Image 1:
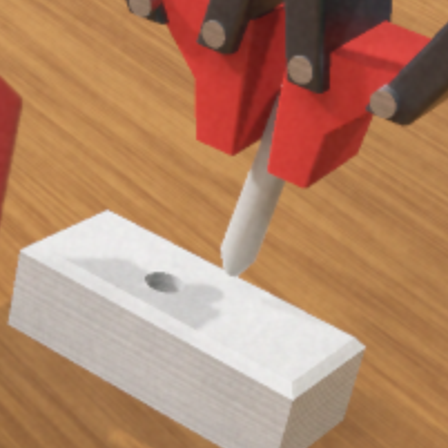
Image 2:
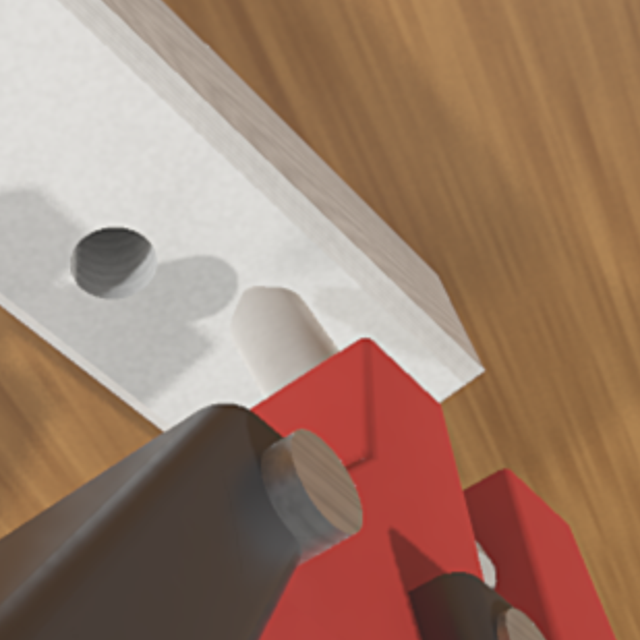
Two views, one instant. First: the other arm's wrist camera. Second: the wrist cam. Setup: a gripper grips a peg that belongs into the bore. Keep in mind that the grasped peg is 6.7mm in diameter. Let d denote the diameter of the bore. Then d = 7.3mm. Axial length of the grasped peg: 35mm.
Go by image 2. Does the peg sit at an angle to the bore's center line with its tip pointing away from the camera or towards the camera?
away

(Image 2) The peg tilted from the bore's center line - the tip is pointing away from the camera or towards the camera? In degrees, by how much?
away, 4°

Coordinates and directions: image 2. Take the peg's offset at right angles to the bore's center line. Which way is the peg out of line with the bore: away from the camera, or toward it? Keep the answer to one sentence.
It is out of line away from the camera.

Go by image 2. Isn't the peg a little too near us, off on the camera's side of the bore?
No

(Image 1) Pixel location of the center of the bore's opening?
(164, 282)

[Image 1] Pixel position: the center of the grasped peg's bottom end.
(230, 273)

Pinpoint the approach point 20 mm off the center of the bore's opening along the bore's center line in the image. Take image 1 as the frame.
(186, 184)

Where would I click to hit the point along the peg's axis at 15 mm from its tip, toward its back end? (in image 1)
(259, 198)

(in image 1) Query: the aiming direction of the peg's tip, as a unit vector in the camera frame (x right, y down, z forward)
[-0.32, 0.87, 0.37]

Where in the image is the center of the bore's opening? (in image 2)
(113, 263)

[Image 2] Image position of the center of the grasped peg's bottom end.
(253, 299)

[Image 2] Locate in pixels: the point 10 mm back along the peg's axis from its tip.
(294, 363)

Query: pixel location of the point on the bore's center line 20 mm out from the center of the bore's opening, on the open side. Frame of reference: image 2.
(130, 421)

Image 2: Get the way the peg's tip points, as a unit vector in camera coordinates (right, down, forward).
[-0.25, -0.42, 0.87]

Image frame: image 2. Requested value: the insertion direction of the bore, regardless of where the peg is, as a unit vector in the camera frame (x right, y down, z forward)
[-0.10, -0.52, 0.85]

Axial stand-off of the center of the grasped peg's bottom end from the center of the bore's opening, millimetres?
3.7 mm

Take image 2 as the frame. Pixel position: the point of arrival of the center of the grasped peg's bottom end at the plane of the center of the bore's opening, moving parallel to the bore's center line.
(247, 274)

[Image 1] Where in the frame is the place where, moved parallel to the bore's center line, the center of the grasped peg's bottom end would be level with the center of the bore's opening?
(226, 291)

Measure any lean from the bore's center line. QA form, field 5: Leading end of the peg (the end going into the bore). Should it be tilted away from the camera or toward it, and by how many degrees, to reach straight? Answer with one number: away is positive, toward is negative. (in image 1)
8°
